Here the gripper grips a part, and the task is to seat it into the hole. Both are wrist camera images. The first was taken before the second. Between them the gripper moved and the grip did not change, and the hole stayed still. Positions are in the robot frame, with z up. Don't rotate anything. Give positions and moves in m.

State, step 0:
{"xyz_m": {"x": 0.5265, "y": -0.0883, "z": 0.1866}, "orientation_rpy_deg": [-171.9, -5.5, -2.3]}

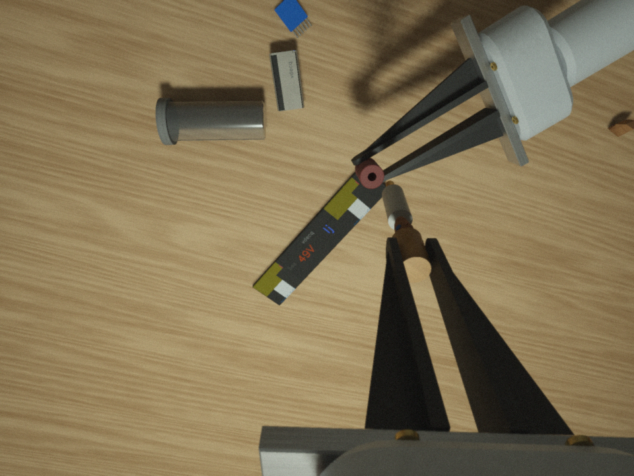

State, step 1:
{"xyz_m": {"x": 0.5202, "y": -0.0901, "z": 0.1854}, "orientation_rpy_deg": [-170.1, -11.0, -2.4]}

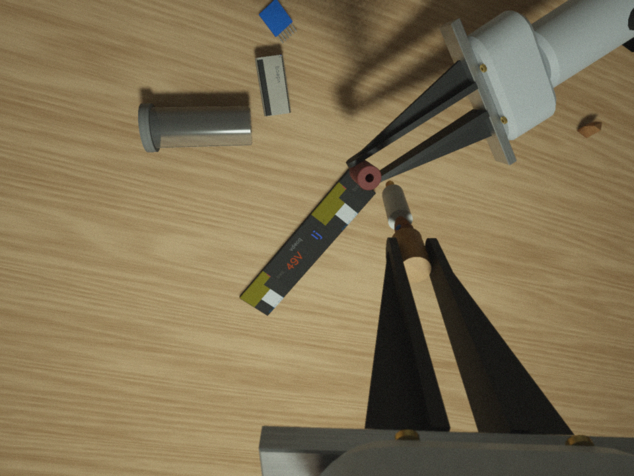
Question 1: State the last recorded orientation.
[-170.1, -11.0, -2.4]
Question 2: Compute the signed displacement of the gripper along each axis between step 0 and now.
{"x": -0.0063, "y": -0.0018, "z": -0.0012}
